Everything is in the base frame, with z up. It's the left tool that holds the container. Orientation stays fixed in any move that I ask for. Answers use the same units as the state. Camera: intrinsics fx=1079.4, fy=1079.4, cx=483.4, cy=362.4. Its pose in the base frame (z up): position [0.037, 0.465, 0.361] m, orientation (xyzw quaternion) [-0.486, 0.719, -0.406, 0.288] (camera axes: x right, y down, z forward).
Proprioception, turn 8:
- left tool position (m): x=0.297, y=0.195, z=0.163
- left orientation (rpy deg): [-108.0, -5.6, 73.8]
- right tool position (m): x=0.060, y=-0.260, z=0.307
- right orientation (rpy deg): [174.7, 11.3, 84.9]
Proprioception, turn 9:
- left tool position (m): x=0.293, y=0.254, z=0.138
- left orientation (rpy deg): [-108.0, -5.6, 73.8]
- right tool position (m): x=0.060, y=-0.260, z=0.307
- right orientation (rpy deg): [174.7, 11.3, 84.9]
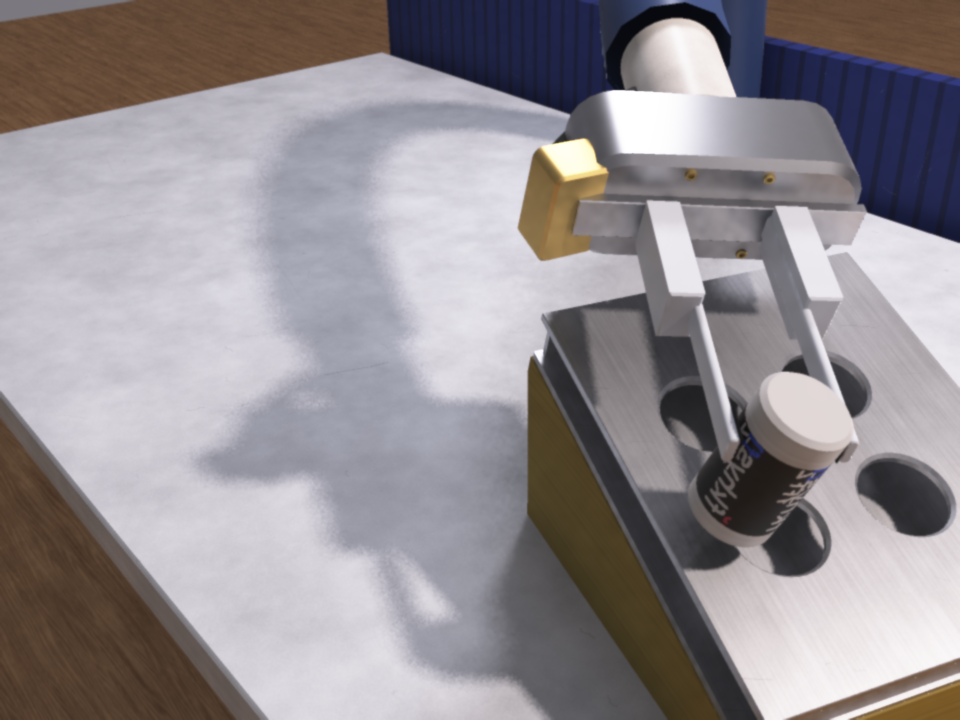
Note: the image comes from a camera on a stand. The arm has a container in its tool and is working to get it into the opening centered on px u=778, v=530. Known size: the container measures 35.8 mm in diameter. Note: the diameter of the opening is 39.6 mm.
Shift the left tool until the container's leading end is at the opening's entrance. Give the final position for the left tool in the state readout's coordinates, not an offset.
x=0.291, y=0.230, z=0.123
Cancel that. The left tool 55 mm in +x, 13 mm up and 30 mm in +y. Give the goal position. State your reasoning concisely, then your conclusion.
Now at x=0.293, y=0.254, z=0.138
Move by x=0.055, y=0.030, z=0.013
x: 0.293 + 0.055 = 0.348
y: 0.254 + 0.030 = 0.284
z: 0.138 + 0.013 = 0.151
So: x=0.348, y=0.284, z=0.151
